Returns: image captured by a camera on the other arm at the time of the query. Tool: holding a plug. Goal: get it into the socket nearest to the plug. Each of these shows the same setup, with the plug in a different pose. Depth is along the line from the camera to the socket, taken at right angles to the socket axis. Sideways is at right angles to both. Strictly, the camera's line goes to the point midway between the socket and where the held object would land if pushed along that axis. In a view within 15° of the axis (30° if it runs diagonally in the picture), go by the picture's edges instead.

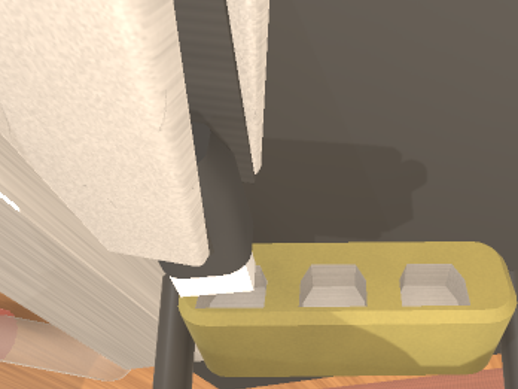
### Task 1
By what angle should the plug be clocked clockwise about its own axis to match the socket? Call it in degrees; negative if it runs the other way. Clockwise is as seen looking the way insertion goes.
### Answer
+4

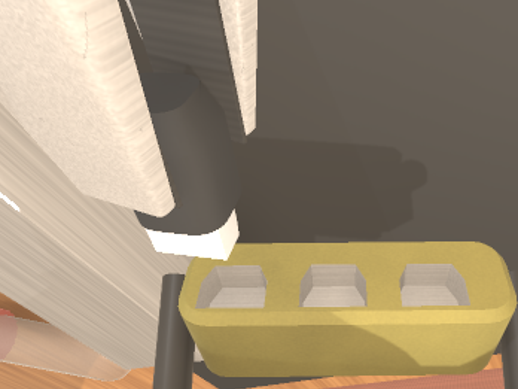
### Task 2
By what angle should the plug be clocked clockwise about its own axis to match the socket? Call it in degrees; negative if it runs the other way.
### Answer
-10

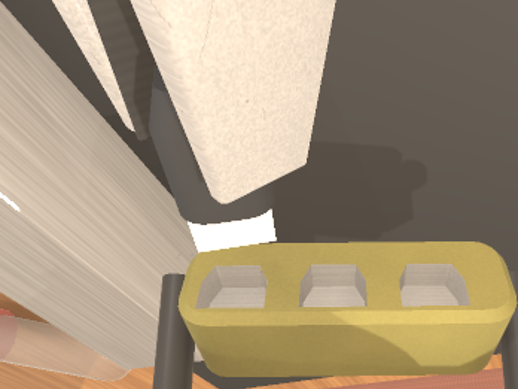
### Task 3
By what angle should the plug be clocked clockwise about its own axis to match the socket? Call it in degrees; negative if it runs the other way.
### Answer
+13

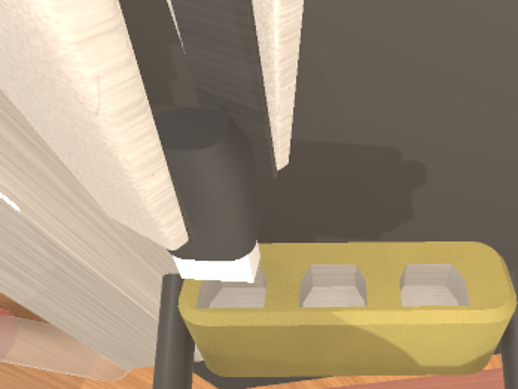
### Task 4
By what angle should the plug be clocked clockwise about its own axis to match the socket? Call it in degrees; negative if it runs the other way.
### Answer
-4

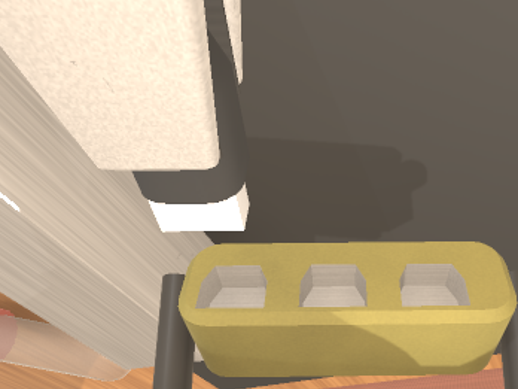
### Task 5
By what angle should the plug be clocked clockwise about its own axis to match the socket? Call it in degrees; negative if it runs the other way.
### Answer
0

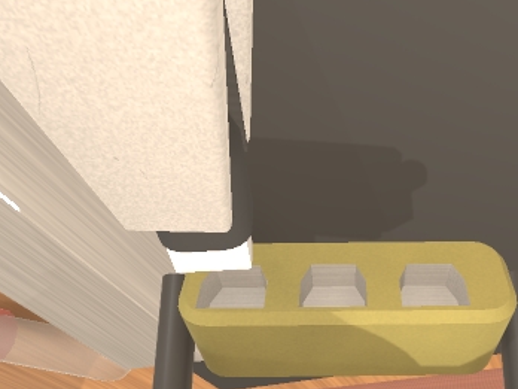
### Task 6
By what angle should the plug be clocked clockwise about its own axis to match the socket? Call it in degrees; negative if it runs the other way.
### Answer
+6

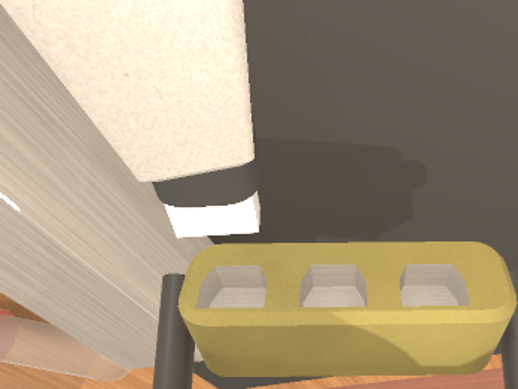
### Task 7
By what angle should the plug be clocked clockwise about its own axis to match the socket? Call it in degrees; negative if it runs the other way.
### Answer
+5

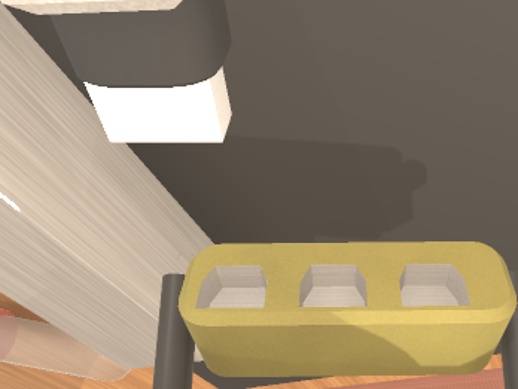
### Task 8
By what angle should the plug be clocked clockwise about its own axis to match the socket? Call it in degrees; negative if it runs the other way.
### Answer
0
